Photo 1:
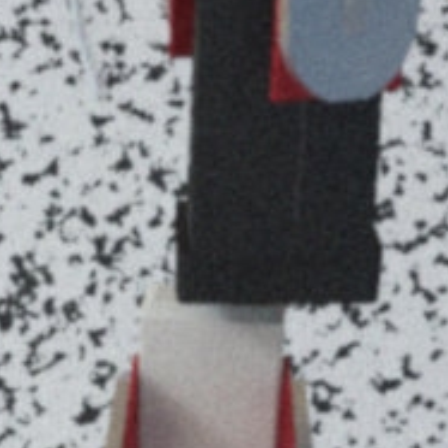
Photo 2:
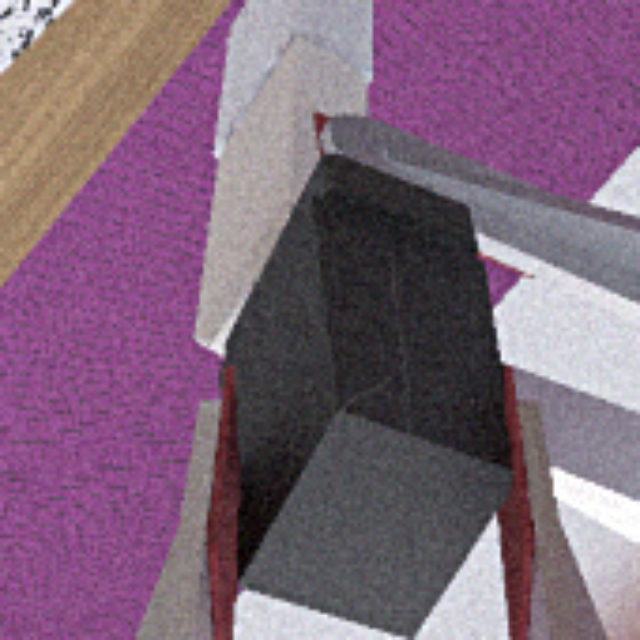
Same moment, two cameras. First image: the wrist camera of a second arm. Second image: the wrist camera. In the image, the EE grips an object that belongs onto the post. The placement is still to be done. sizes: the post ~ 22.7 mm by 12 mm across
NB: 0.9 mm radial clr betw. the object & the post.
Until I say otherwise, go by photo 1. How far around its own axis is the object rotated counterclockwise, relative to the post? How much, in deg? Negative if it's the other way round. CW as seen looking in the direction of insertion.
7
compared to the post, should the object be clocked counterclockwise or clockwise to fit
clockwise
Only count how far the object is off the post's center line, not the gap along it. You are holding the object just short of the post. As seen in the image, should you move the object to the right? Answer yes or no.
No
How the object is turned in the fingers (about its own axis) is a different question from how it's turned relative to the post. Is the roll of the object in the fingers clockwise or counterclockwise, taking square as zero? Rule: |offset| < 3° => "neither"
Clockwise
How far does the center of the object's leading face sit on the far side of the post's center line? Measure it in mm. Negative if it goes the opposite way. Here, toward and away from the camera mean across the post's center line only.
-4.0
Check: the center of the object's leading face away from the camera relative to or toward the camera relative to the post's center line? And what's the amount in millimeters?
4.0 mm toward
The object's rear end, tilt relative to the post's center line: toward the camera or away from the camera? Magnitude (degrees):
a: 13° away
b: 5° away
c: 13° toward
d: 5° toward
d
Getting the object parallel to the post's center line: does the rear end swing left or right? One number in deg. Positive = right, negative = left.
0
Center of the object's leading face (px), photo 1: [272, 276]
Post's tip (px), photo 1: [214, 294]
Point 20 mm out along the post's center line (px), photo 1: [218, 168]
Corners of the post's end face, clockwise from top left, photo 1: [154, 280], [279, 287], [277, 309], [146, 302]
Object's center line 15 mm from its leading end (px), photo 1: [277, 182]
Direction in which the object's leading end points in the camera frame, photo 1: [-0.02, 0.83, 0.55]
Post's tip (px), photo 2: [279, 302]
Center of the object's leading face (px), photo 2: [344, 280]
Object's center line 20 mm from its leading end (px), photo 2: [357, 377]
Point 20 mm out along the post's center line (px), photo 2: [273, 390]
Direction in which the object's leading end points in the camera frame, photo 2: [-0.09, -0.63, 0.77]
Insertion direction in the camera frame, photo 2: [-0.01, -0.59, 0.81]
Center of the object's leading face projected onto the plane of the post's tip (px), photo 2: [344, 260]
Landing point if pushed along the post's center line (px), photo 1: [271, 306]
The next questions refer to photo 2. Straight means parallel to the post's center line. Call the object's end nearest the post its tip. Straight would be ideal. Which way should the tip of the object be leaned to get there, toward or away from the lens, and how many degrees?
Away from the lens, 3°
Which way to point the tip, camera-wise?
Away from the camera.
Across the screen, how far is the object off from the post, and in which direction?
7.7 mm to the right
